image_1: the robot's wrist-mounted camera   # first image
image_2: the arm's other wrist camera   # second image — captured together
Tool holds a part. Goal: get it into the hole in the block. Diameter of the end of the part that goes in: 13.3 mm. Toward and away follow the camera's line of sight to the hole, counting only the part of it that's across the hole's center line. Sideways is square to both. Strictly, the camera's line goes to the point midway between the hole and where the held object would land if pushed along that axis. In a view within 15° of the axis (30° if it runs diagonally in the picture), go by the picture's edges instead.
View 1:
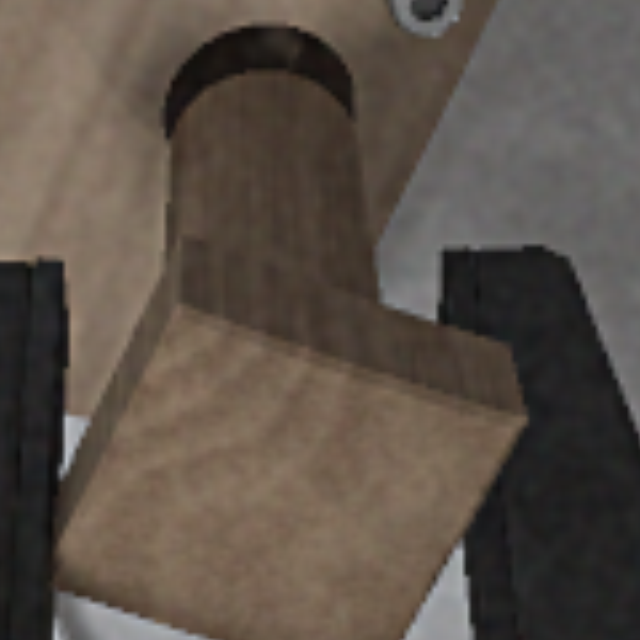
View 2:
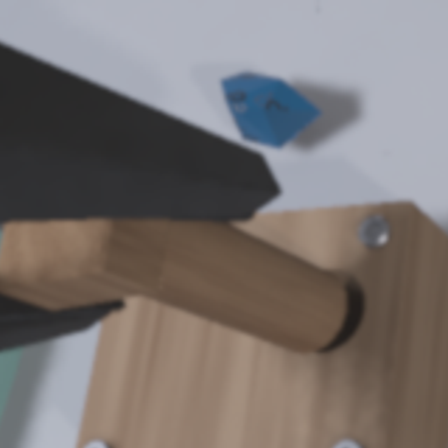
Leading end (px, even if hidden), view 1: (264, 153)
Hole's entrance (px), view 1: (260, 111)
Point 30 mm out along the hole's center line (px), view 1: (349, 313)
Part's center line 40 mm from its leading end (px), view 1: (276, 437)
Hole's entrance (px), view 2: (325, 310)
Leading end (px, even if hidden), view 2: (313, 312)
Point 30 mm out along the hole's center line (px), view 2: (216, 241)
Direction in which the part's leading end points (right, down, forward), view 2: [0.50, 0.32, 0.81]
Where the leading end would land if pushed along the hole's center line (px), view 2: (326, 319)
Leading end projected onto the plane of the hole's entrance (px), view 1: (255, 130)
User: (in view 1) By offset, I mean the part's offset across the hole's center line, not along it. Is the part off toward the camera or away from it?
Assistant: away
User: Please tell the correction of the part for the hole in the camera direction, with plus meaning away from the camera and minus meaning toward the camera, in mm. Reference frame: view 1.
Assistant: -1.3 mm
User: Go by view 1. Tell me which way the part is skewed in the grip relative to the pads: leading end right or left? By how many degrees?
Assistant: 0 degrees
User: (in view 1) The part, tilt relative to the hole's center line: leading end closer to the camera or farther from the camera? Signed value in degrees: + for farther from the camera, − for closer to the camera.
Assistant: +6
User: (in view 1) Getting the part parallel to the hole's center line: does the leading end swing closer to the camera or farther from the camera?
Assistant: Closer
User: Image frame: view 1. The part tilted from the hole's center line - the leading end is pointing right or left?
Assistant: Right
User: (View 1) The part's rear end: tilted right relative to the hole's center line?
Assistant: No
